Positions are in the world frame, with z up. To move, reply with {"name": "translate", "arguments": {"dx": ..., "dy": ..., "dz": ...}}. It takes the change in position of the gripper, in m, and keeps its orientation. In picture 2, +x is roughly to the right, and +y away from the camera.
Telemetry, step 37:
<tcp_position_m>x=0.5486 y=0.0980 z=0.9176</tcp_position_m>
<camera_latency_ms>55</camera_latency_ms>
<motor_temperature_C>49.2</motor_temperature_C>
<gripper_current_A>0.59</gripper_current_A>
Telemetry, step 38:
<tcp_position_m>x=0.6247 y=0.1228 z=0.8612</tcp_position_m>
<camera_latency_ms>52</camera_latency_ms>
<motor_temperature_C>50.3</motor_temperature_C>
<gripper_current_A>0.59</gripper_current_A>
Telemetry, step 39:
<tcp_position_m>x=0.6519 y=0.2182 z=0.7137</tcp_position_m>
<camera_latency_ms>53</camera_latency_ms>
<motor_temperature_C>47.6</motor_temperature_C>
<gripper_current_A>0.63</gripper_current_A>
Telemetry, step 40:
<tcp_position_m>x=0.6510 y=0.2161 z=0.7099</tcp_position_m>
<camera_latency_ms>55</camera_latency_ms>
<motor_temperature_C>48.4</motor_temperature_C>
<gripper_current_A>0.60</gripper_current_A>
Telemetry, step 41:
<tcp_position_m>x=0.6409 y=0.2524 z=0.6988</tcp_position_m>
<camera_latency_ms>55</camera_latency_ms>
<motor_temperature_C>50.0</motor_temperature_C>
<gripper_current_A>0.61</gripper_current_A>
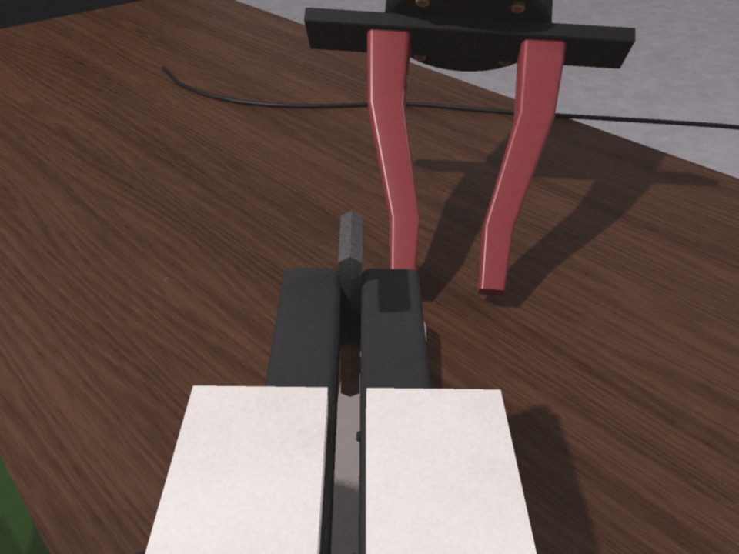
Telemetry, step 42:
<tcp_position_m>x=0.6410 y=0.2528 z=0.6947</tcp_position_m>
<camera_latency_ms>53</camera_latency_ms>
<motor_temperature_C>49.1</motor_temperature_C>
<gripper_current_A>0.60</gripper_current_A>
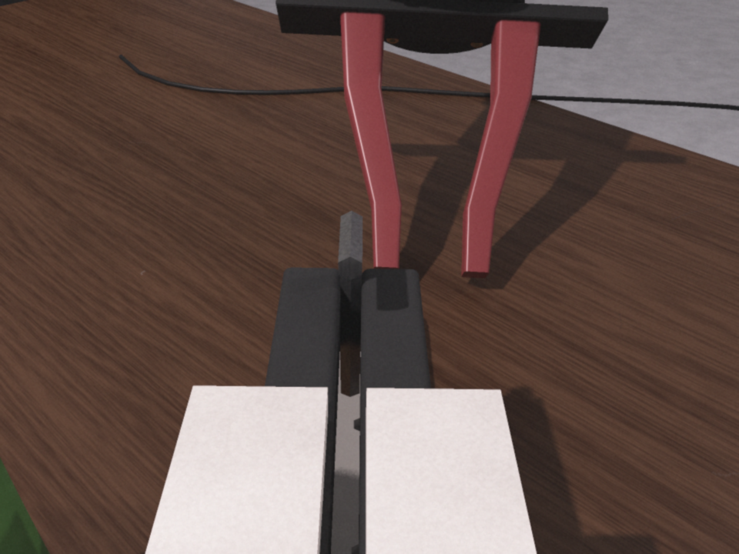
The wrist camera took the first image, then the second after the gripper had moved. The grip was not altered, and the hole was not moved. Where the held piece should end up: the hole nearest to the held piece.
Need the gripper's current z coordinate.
0.6947 m
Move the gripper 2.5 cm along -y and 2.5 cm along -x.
{"name": "translate", "arguments": {"dx": -0.0250, "dy": -0.0250, "dz": 0.0000}}
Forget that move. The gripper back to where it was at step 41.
{"name": "translate", "arguments": {"dx": -0.0001, "dy": -0.0004, "dz": 0.0041}}
